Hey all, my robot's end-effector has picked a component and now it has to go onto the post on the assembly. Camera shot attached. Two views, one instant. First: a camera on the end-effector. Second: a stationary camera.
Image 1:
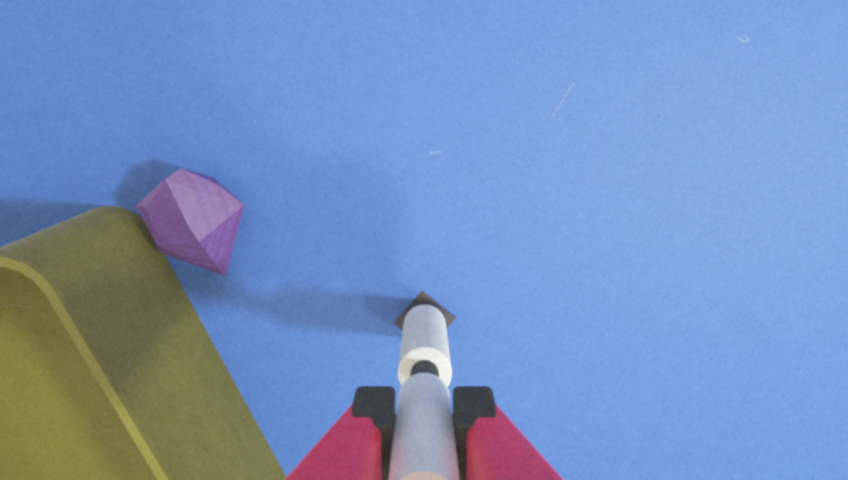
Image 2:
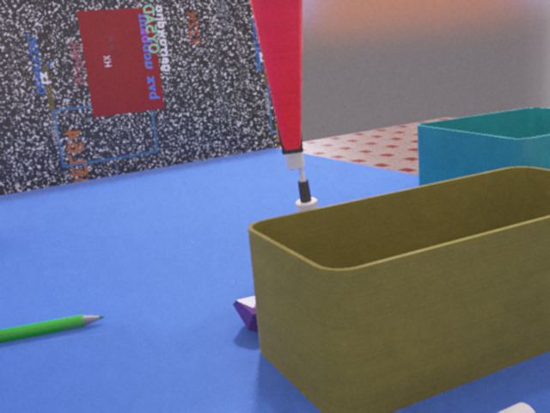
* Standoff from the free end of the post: 1 mm
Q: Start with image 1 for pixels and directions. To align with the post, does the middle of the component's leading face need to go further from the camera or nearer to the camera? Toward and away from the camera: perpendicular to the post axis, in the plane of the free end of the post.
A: Further
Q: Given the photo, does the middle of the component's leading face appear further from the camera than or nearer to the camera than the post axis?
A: Nearer
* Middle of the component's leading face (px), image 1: (424, 397)
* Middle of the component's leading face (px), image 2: (296, 166)
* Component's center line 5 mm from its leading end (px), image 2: (294, 160)
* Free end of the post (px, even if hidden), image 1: (424, 408)
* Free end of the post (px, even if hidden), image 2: (300, 167)
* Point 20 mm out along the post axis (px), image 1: (425, 443)
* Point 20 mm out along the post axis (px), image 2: (296, 141)
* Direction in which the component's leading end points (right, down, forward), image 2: [0.20, 0.92, 0.34]
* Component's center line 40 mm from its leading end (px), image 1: (423, 467)
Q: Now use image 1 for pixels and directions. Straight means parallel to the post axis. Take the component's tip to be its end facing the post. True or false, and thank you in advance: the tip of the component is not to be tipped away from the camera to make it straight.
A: True
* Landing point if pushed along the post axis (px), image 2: (296, 168)
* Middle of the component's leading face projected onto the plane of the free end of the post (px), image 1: (424, 396)
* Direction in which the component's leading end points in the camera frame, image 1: [0.00, -0.10, 0.99]
